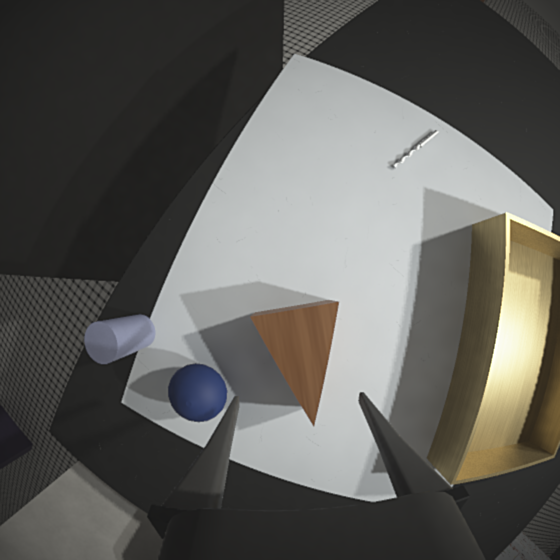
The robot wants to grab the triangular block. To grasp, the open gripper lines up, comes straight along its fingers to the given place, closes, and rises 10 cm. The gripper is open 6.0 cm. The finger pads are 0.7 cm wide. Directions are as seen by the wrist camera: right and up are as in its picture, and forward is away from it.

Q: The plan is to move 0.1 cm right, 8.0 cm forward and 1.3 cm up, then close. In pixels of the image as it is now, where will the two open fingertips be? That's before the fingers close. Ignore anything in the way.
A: [254, 341] and [333, 340]

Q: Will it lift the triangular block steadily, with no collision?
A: Yes

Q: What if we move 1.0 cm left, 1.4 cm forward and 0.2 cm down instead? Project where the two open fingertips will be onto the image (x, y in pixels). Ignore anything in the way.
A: [224, 392] and [333, 391]

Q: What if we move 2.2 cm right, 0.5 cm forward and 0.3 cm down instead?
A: [283, 402] and [393, 394]

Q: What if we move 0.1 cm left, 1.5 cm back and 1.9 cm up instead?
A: [231, 373] and [368, 369]

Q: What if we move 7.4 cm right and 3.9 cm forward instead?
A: [363, 373] and [442, 364]

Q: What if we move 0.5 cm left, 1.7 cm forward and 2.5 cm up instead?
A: [233, 344] and [344, 342]

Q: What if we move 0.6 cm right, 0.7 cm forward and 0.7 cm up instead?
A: [251, 383] and [366, 378]

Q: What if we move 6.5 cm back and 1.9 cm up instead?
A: [203, 433] and [421, 421]

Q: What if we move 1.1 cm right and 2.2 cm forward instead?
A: [263, 385] and [366, 381]
